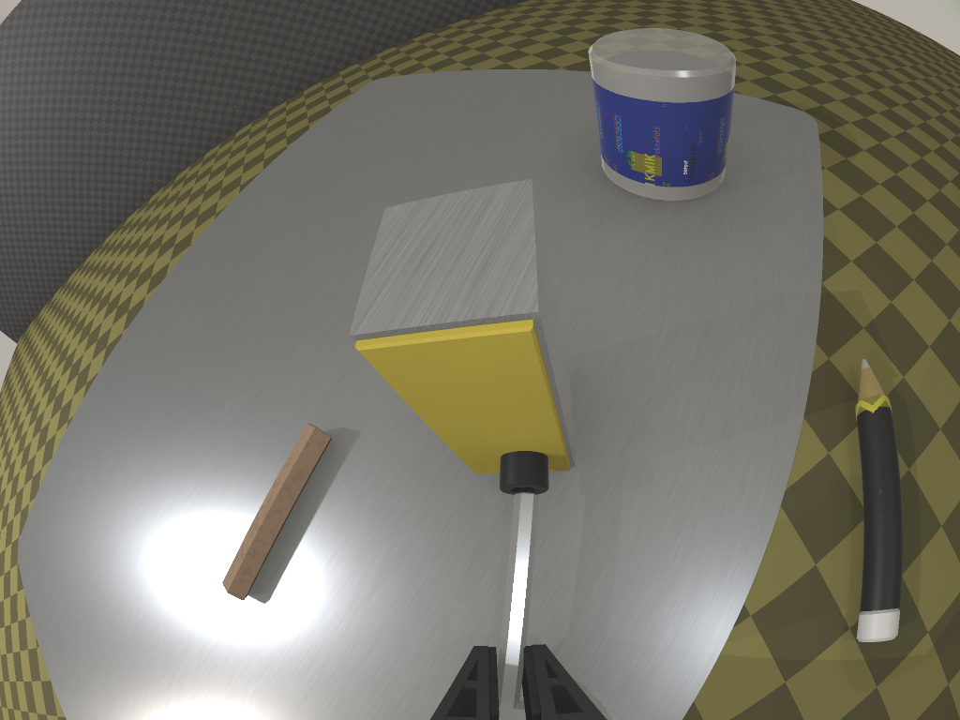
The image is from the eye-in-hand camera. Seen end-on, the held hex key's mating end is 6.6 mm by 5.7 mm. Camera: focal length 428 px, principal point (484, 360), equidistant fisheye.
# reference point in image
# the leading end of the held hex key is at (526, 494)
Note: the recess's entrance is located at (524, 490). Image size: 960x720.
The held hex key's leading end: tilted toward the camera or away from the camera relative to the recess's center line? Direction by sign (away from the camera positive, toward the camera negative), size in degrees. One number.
-3.5

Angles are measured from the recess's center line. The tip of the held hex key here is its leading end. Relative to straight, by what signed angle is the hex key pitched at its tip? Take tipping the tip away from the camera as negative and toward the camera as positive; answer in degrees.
+3.5°

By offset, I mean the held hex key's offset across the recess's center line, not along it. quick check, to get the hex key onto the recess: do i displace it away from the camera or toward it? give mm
toward the camera, 2.8 mm

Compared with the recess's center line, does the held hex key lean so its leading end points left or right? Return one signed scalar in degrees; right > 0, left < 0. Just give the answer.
3.6

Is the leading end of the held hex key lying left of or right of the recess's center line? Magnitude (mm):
Right, 0.7 mm

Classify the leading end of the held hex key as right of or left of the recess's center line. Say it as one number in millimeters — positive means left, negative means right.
-0.7
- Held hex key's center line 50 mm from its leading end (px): (509, 675)
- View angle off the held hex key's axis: 80.5 degrees
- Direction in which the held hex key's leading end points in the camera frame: [0.10, -0.89, 0.45]
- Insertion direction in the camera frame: [0.04, -0.86, 0.51]

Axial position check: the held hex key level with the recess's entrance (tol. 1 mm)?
Yes
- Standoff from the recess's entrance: 0.4 mm
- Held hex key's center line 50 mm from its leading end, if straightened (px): (521, 678)
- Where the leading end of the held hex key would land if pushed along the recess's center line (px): (526, 492)
